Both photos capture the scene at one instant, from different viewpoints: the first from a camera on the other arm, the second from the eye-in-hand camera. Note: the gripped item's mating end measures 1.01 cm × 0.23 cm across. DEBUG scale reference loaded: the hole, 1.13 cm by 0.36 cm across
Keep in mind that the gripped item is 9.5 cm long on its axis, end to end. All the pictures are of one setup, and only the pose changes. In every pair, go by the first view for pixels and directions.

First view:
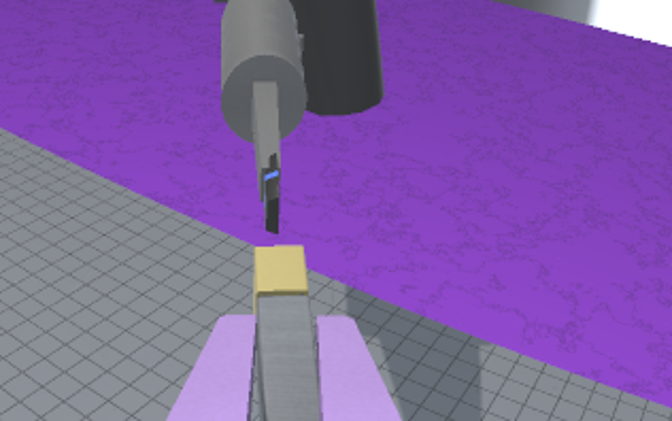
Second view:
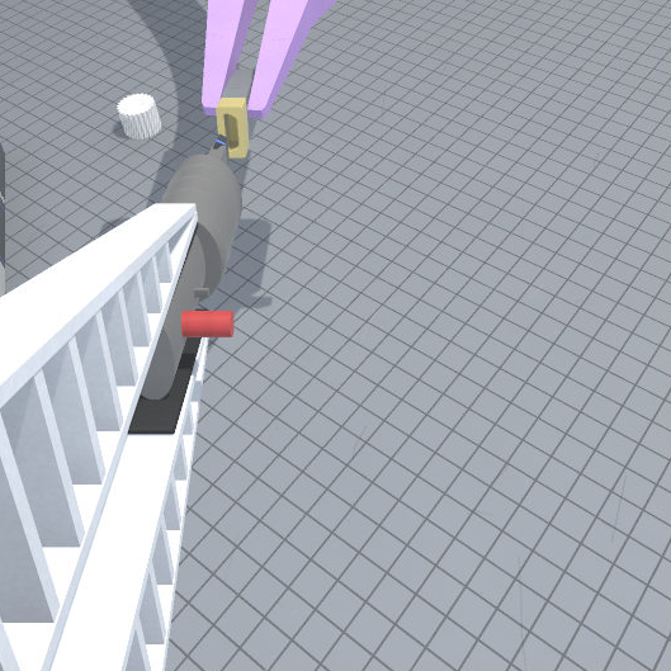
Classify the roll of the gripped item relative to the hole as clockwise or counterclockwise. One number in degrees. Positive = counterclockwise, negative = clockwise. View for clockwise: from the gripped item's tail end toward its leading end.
0

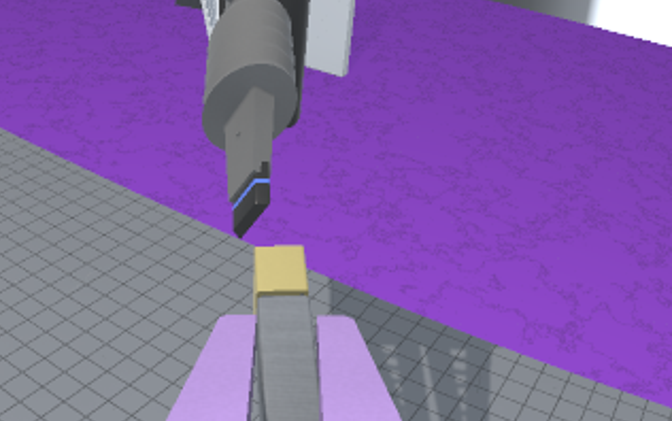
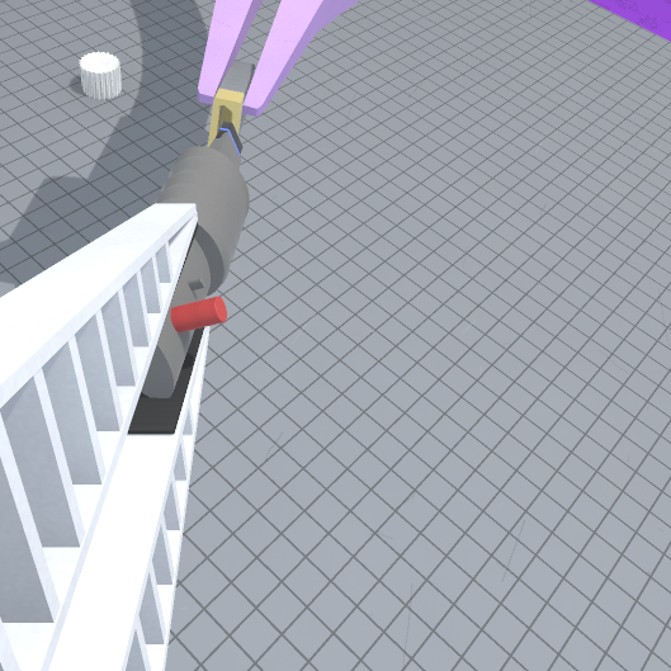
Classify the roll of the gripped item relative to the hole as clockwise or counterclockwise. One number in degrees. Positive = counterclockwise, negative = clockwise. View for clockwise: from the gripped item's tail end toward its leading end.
+30

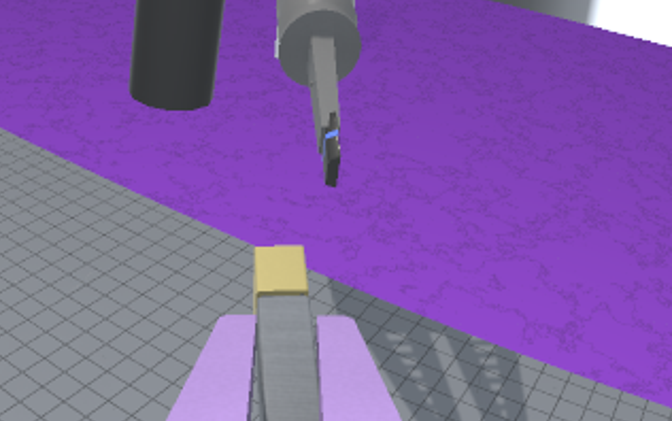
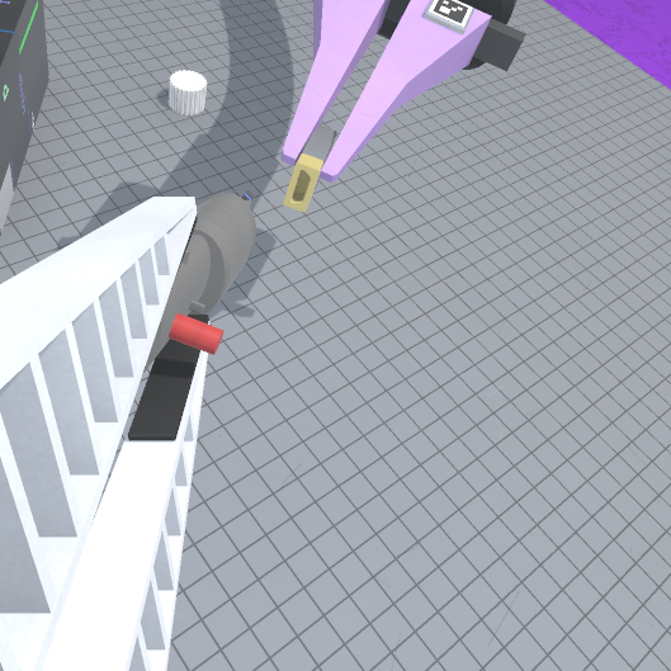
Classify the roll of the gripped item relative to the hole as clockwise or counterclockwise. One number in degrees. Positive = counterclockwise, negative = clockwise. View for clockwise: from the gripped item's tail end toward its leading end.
-1
